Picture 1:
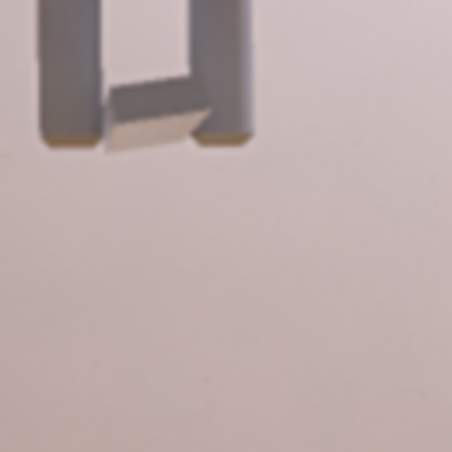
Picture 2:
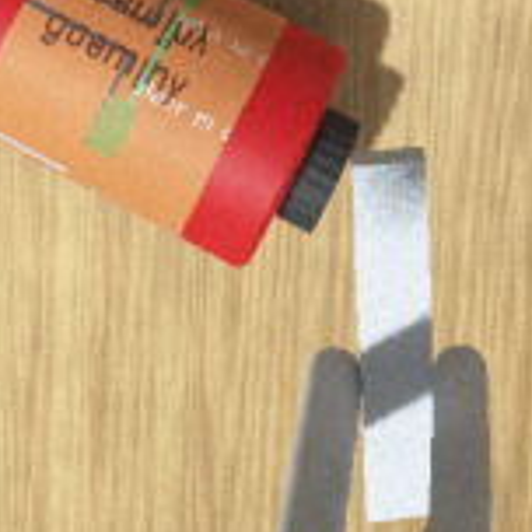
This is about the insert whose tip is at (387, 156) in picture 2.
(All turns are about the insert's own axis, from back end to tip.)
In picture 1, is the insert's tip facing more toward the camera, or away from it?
toward
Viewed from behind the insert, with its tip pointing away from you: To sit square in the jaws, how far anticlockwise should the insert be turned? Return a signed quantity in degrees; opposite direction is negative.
7.9
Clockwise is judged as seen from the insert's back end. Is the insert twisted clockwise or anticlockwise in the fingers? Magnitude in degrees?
7.9 degrees clockwise
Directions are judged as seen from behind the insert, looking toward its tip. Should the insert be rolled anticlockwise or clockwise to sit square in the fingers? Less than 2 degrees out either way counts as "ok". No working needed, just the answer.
anticlockwise
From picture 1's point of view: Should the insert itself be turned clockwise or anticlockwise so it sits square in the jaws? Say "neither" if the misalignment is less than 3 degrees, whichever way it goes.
clockwise
